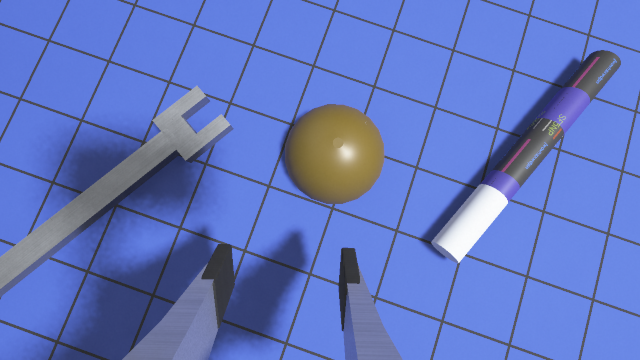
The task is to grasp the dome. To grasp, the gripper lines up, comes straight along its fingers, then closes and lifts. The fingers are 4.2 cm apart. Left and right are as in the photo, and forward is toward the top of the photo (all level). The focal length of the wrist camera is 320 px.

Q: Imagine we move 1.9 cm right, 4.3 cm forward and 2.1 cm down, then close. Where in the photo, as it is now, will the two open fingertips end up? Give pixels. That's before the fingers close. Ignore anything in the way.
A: (287, 166) and (375, 169)

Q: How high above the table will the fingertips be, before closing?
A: 2.2 cm

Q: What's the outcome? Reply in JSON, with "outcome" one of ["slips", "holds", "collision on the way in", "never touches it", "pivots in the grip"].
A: {"outcome": "slips"}

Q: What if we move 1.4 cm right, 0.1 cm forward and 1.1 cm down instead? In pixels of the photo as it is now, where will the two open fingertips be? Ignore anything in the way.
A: (271, 258) and (368, 261)

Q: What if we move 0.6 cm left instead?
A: (217, 265) and (323, 268)
